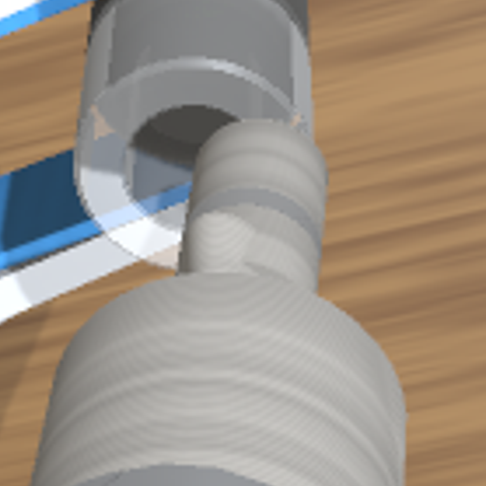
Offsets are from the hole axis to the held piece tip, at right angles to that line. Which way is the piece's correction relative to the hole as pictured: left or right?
Left

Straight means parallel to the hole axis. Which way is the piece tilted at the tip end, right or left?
Right

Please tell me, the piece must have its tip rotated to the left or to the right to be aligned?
To the left.

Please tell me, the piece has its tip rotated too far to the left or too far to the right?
Too far to the right.

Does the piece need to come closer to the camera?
No.

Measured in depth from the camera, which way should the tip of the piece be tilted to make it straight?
Away from the camera
